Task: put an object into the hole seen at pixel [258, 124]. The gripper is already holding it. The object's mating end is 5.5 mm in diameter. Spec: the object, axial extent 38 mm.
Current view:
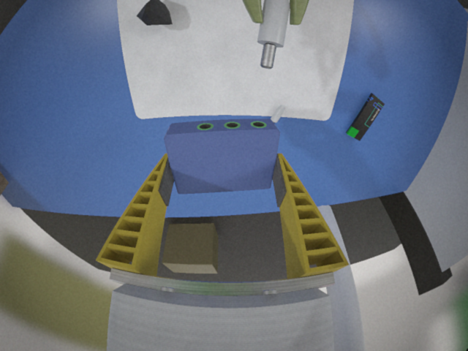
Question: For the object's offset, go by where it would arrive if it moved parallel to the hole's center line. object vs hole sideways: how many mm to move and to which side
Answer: 2 mm, left
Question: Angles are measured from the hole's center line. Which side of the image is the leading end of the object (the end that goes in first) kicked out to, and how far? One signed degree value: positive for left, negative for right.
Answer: 7°
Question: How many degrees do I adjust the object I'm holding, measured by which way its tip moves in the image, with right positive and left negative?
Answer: 7°
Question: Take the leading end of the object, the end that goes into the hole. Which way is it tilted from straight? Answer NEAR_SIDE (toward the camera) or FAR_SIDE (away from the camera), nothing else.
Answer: NEAR_SIDE
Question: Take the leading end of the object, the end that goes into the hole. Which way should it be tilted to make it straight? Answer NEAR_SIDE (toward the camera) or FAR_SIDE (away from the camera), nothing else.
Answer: FAR_SIDE
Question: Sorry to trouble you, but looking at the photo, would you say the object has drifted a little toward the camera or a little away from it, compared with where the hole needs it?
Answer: toward
